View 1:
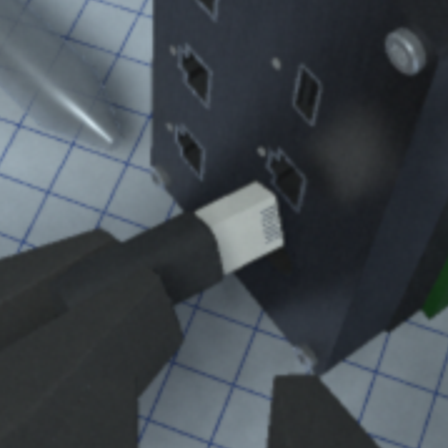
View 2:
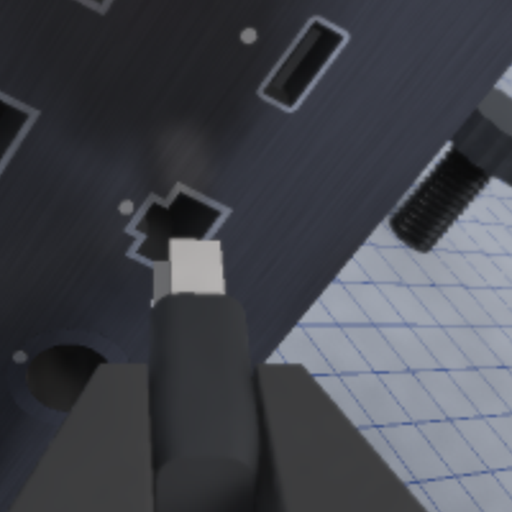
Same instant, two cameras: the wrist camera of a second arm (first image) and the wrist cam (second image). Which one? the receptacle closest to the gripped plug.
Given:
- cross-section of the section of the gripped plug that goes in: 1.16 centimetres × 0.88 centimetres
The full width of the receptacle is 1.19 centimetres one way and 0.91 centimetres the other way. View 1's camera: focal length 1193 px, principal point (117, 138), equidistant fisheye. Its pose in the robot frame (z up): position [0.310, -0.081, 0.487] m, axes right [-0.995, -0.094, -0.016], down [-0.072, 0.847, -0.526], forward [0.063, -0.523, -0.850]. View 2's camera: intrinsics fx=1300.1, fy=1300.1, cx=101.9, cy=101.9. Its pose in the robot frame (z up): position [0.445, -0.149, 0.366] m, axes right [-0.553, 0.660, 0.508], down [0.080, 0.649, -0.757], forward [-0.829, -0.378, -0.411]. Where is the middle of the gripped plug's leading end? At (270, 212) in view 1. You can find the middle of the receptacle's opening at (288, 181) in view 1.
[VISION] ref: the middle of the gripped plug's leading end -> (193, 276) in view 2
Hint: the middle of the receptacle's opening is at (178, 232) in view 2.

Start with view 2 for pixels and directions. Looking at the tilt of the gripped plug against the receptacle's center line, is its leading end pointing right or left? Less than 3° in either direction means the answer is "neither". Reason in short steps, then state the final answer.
Leading end at (193, 276)
30 mm back along its center line: (200, 410)
If it were straight, that would be at (209, 431)
The difference has a component of 7.5 px left
At about 8.71 px/mm, that's 7.5 / 8.71 = 0.9 mm
Its rear end leans asin(0.9 / 30) = 2° that way, so its leading end points right
=> neither
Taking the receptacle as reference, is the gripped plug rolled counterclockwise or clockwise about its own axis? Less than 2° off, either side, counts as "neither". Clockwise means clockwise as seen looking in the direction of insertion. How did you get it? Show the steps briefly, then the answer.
Across its leading end, its midline runs from (161, 276) to (226, 277)
Matched to the receptacle, that would run from (166, 261) to (221, 291)
So it's rolled about 31° counterclockwise
=> counterclockwise
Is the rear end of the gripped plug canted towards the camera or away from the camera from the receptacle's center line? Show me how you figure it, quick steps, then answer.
If it were straight, the gripped plug would be seen about 36° from end-on
It's seen about 30° from end-on
Its rear end leans 36 - 30 = 6° towards the camera, so its leading end points away from the camera
=> towards
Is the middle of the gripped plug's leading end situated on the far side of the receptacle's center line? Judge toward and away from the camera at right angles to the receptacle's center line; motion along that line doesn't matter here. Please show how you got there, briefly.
View 2: leading end at (193, 276), receptacle at (178, 232)
View 1: leading end at (270, 212), receptacle at (288, 181)
Let g be the gap along the axis, d the offset away from view 2's camera, and s the offset to the right in view 2
s ≈ 1.5 mm
In view 2 it looks 6.1 mm out along the axis: 0.56 g + 0.83 d - 0.01 s = 6.1
In view 1 it looks 6.3 mm out along the axis: 0.92 g + 0.2 d - 0.33 s = 6.3
Solving: g = 6.8 mm, d = 2.8 mm
=> yes
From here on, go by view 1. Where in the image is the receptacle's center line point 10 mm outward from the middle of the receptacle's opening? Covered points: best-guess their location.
(249, 207)
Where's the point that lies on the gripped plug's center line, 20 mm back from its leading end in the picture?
(183, 256)
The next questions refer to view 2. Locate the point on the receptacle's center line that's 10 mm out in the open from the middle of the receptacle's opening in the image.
(182, 275)
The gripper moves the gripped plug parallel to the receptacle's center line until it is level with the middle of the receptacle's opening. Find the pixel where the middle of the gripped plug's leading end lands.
(190, 248)
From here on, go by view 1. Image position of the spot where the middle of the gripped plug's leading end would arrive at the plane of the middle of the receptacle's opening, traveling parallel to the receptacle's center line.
(297, 195)
